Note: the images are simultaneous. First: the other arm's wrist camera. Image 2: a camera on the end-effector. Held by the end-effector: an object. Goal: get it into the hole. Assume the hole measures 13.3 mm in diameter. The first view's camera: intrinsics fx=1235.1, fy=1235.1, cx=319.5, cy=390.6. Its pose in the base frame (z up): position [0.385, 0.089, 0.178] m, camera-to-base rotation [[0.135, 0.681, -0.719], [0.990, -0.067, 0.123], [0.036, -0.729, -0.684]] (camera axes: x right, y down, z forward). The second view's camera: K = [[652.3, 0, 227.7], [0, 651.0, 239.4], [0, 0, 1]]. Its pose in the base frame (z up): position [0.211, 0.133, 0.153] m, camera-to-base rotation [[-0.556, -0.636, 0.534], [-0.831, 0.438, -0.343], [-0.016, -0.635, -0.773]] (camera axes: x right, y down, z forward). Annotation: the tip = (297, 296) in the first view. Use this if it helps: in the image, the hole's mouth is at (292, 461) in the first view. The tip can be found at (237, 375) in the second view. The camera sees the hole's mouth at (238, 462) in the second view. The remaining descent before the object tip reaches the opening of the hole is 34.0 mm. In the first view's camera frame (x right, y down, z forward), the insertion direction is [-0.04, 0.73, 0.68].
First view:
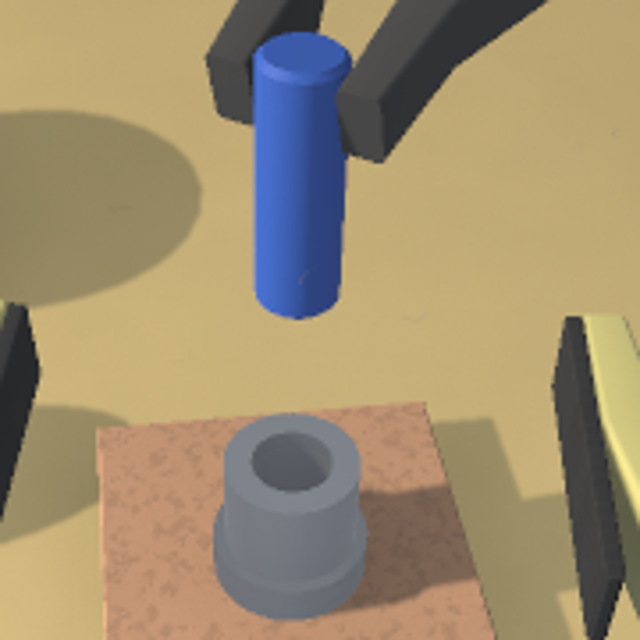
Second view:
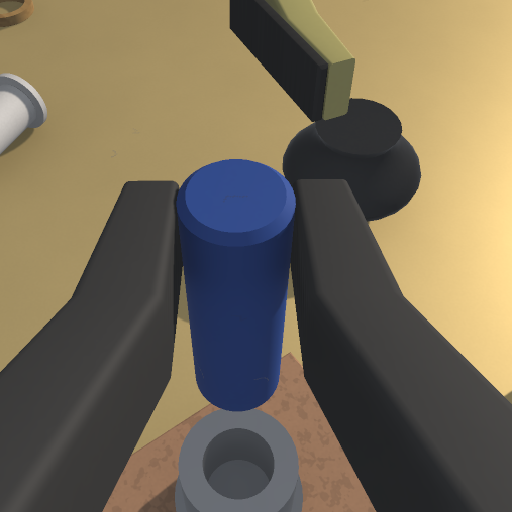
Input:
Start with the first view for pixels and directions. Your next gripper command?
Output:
It's lined up and straight, so push it straight in.
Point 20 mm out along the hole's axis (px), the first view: (295, 369)
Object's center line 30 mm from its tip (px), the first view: (302, 110)
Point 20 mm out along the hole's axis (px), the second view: (237, 416)
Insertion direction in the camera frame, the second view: [0.02, 0.63, 0.77]
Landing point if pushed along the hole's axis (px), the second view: (238, 462)
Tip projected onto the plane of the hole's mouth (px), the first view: (292, 461)
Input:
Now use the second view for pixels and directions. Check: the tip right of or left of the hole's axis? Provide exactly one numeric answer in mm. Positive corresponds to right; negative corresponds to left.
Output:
0.0
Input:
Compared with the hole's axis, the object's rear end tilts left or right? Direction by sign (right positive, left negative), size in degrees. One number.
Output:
0.0
